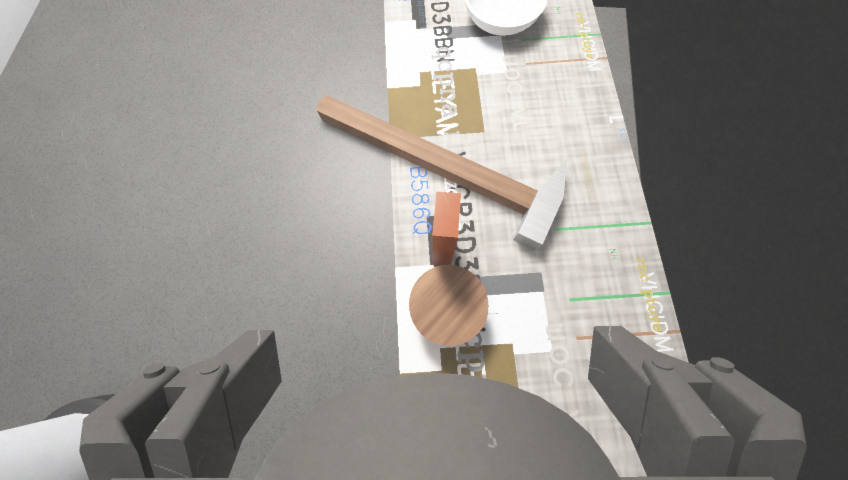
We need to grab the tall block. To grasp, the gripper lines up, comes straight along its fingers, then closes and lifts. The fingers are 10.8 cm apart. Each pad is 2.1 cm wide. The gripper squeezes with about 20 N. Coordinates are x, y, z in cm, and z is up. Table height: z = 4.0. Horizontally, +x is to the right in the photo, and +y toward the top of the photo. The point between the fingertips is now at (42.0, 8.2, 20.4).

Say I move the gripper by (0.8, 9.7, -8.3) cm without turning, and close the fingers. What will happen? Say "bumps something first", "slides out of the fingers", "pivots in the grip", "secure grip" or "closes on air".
secure grip

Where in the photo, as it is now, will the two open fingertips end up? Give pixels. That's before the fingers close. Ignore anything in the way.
(363, 194) and (525, 190)

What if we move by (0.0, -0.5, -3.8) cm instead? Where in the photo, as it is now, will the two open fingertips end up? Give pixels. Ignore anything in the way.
(314, 363) and (552, 360)

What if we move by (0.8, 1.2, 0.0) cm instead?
(305, 321) and (610, 317)
